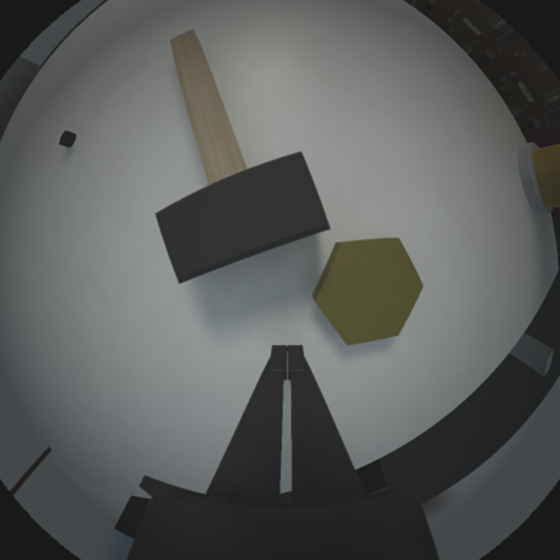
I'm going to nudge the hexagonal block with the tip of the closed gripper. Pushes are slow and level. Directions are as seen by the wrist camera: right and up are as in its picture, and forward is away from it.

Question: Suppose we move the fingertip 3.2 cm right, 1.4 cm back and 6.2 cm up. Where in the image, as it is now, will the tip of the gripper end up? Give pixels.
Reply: (339, 257)

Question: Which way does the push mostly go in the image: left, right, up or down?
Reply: up

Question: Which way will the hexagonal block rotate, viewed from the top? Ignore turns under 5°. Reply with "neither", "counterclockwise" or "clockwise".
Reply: clockwise
